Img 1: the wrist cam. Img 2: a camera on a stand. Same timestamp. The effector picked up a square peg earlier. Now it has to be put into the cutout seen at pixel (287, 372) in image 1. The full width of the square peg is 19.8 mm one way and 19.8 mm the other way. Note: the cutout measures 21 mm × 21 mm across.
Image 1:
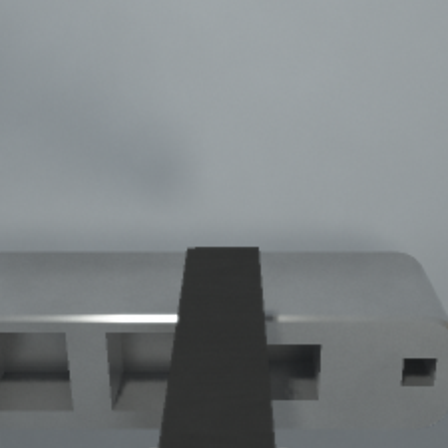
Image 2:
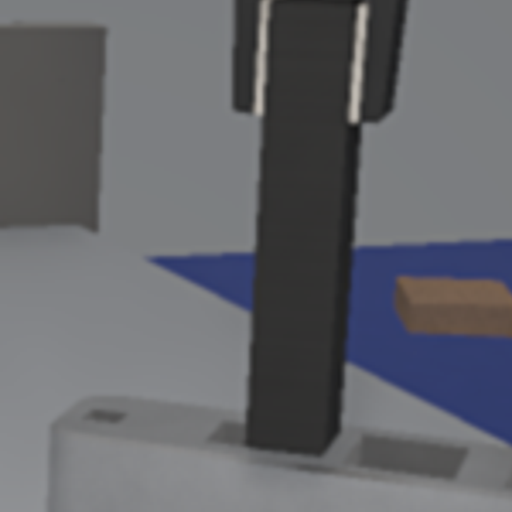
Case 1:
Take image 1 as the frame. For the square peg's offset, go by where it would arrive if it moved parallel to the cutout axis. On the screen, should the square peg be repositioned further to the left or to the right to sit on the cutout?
It should be repositioned further to the right.
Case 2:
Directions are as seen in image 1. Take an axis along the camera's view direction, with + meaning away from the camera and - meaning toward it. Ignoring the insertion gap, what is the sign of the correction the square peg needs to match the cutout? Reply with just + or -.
+
